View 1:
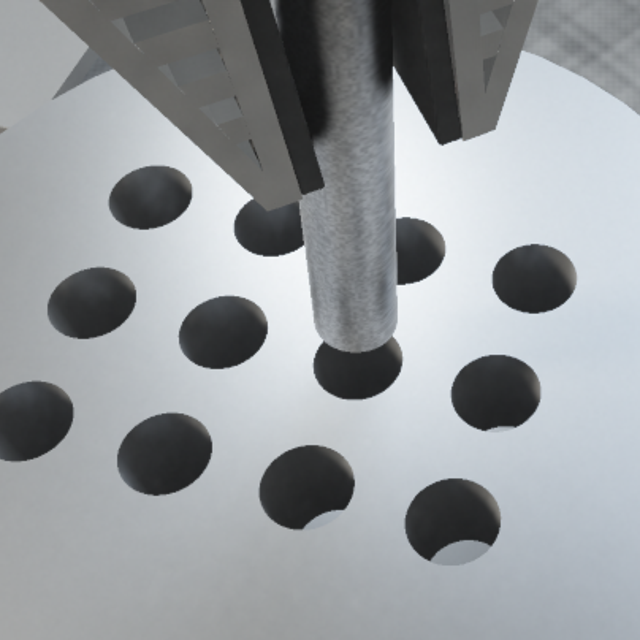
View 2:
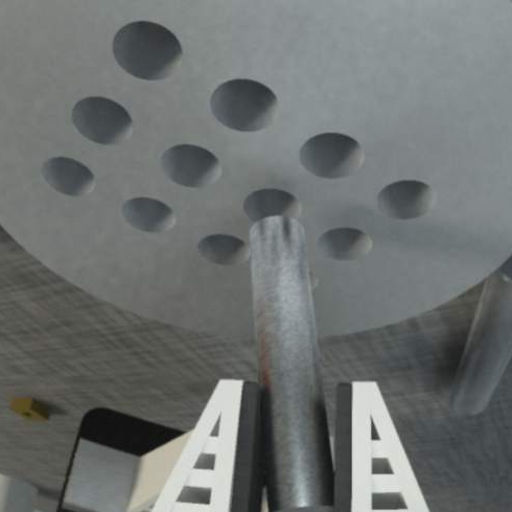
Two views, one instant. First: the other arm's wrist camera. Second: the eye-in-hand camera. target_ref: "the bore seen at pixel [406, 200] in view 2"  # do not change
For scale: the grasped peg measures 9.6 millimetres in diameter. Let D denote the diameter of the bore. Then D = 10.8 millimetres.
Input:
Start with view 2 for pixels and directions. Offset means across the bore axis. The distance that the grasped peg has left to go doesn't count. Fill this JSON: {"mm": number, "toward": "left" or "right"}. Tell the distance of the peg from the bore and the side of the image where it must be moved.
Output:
{"mm": 23.1, "toward": "right"}
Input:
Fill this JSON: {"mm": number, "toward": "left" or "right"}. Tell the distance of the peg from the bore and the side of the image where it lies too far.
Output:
{"mm": 23.1, "toward": "left"}
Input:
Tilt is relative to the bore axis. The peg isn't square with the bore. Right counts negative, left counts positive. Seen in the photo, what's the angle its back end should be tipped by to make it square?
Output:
8°
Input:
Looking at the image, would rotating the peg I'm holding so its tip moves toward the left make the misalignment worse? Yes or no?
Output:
Yes
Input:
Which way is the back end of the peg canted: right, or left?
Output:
It's canted right.
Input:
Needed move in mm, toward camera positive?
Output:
1.1 mm
